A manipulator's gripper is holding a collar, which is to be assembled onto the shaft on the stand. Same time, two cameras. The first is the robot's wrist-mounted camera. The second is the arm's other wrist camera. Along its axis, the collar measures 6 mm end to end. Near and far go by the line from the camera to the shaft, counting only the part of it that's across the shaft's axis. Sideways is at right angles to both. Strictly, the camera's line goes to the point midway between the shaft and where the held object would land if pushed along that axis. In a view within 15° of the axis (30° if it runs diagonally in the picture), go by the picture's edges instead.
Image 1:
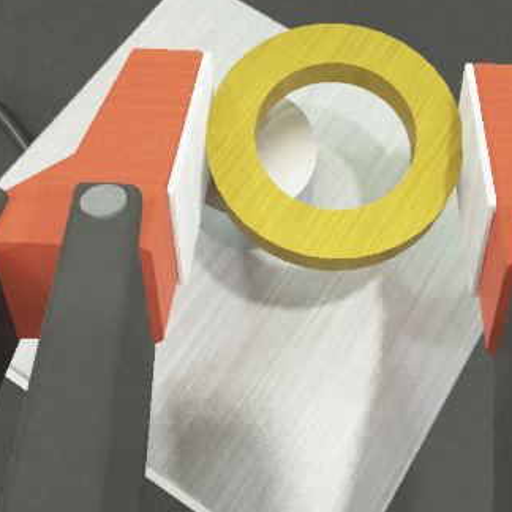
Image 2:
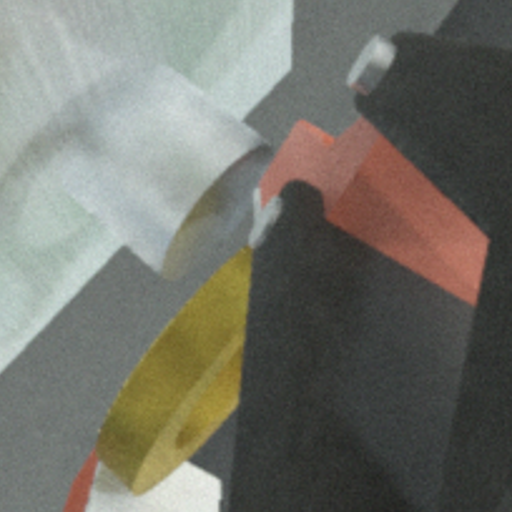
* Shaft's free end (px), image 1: [247, 149]
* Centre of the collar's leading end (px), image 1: [333, 150]
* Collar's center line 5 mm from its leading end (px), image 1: [335, 135]
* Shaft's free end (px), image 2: [220, 212]
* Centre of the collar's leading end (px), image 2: [201, 338]
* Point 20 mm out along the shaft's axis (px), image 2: [354, 322]
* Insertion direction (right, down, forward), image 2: [-0.75, -0.56, 0.36]
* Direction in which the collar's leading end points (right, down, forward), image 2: [-0.75, -0.56, 0.36]
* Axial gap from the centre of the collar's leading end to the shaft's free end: 7.4 mm
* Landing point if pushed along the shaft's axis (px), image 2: [155, 296]
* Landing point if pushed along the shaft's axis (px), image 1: [330, 170]
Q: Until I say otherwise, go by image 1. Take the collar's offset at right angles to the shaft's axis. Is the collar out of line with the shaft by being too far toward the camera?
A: Yes
